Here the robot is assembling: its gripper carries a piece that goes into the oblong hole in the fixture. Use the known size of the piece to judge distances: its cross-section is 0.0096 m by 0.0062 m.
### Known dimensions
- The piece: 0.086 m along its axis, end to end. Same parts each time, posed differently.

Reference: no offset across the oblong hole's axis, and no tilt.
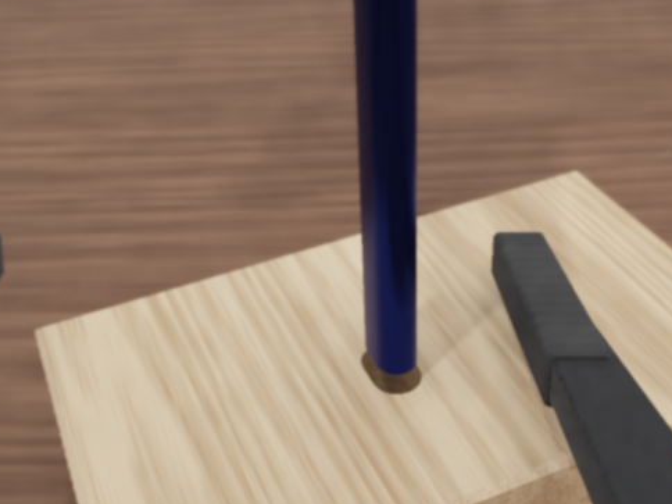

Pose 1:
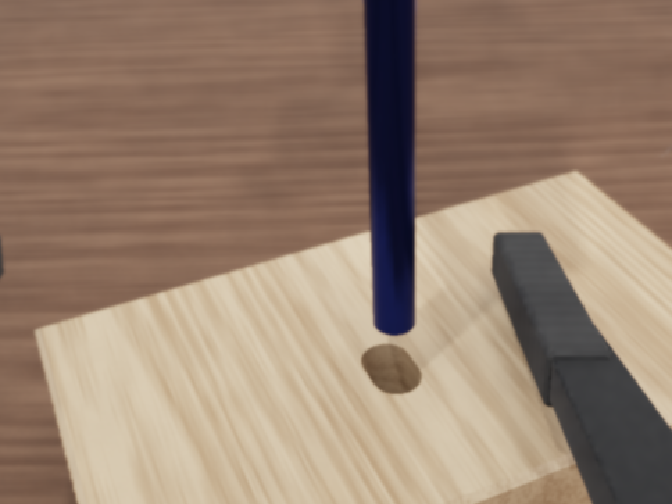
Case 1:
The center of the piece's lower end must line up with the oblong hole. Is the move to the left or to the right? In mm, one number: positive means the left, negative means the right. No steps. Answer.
1
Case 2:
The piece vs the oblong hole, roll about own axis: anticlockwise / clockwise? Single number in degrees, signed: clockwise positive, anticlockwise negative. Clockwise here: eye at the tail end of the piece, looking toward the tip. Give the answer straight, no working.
25
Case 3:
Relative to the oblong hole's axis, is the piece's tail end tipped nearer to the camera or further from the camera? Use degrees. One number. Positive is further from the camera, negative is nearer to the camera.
0
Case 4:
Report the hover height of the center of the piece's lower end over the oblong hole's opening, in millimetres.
9

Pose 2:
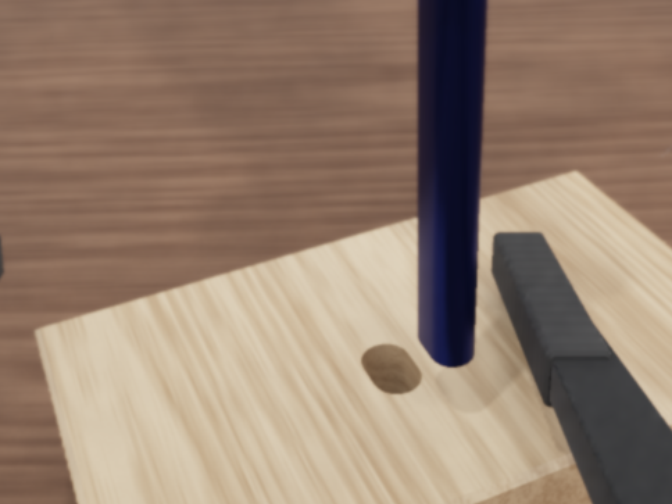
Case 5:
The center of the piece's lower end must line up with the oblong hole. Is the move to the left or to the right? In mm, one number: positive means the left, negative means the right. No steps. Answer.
8
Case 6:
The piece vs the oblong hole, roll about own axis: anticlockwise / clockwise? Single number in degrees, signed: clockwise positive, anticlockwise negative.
1
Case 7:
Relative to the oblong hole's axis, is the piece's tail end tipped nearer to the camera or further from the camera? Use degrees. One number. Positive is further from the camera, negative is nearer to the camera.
0
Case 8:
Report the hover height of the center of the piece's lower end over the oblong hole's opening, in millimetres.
11

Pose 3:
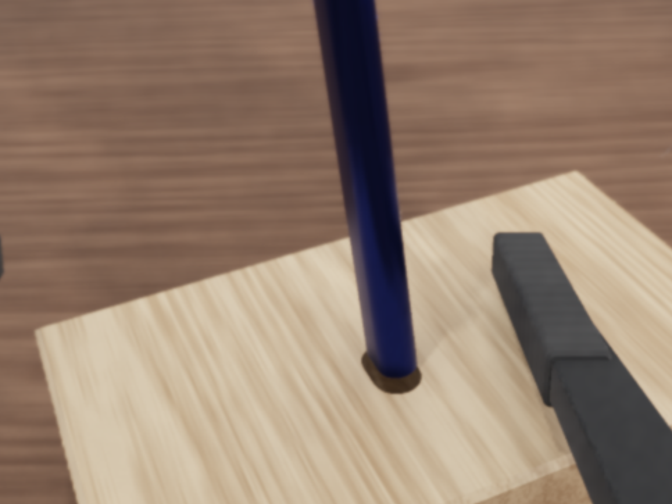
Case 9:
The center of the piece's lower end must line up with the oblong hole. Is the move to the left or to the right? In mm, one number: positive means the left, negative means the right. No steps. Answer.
0
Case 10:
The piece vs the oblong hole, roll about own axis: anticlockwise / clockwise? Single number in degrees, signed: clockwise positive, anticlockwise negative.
0
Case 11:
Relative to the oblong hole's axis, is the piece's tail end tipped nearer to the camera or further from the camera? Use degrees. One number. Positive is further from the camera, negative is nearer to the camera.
-2
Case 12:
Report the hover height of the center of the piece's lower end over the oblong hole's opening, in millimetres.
0

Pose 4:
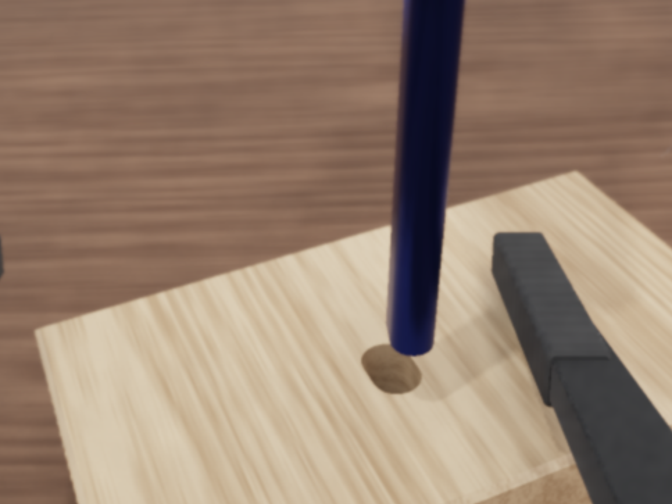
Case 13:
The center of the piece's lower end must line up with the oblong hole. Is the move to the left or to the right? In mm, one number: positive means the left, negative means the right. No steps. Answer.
3
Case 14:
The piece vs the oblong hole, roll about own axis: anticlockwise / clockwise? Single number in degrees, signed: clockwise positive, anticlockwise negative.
18
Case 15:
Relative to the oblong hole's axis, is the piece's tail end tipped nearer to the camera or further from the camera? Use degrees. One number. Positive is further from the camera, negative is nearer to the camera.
-2
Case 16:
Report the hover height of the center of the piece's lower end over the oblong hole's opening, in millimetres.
12

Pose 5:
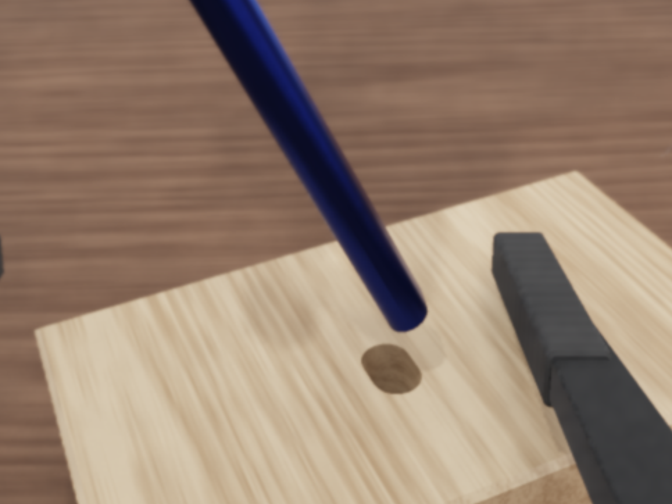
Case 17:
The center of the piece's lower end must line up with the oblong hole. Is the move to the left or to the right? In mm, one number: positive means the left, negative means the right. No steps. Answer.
2
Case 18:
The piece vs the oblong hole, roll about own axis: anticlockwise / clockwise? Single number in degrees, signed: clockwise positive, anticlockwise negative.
16
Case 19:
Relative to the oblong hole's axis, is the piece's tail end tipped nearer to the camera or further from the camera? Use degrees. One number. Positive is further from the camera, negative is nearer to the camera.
-6
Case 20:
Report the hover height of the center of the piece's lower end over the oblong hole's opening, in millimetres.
10

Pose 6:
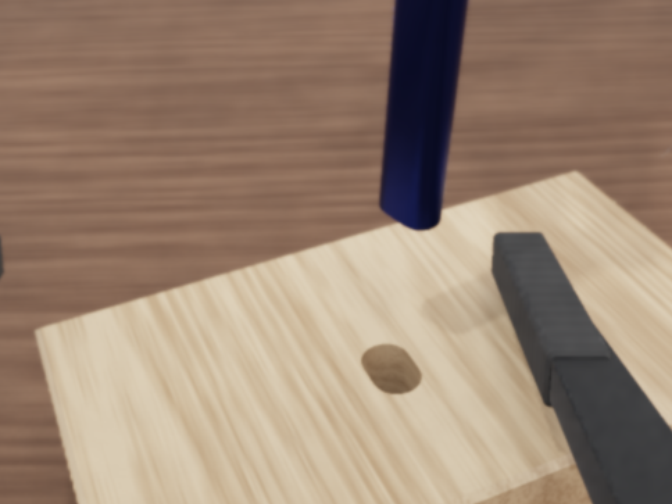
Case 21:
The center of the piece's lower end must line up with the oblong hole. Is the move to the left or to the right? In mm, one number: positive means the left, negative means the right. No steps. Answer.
3
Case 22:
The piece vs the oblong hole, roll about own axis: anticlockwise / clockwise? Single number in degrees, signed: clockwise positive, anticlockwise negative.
-20
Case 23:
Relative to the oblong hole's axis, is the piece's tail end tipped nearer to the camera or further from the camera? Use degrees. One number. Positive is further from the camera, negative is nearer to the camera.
-5
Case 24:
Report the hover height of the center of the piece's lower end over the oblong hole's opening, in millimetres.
25

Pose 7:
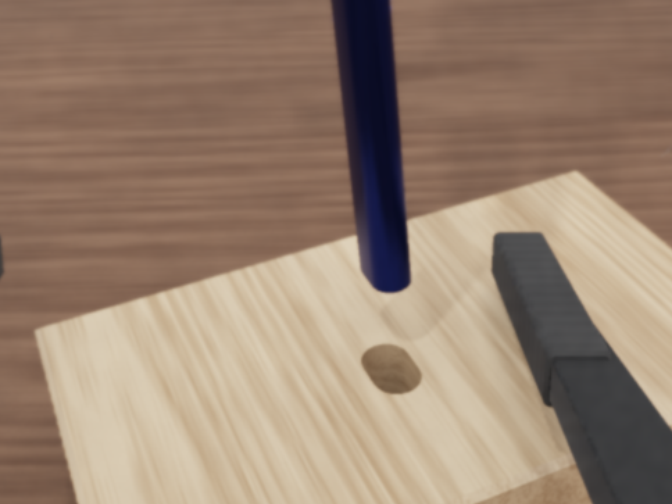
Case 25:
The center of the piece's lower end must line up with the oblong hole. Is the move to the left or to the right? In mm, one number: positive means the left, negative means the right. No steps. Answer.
-1
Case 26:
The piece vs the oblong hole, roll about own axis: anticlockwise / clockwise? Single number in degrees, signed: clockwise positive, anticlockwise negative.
0
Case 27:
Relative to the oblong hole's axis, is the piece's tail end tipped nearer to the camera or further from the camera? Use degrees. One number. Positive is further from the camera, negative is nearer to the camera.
-2
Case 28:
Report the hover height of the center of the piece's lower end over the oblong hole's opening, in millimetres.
12
